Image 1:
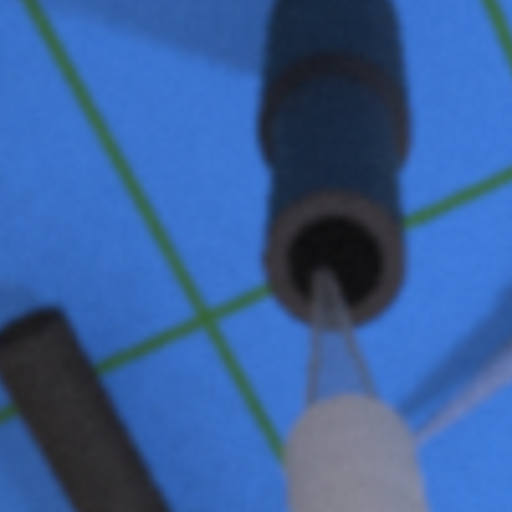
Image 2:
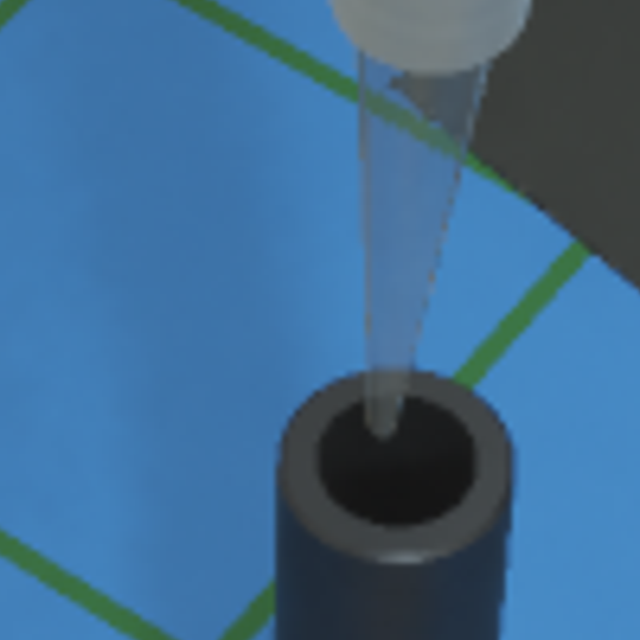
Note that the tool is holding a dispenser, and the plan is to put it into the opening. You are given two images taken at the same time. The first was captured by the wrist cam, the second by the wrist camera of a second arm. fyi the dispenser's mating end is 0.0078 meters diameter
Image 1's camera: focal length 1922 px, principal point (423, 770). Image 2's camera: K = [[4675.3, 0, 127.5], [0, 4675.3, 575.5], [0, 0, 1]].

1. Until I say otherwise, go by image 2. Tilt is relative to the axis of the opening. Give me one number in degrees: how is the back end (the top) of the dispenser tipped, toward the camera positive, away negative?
+3°
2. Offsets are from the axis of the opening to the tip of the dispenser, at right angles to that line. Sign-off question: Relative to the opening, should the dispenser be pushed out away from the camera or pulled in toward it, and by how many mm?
In toward the camera, 0.7 mm
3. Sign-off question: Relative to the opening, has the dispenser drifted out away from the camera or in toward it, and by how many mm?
Out away from the camera, 0.7 mm
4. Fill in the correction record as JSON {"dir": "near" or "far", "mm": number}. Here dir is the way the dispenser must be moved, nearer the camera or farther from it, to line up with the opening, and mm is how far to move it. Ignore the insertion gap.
{"dir": "near", "mm": 0.7}
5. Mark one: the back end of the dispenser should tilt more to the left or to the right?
left
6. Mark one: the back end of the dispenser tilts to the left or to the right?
right
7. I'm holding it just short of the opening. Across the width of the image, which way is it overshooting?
To the left.
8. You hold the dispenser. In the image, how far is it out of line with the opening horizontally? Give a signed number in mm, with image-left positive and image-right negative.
+1.0 mm
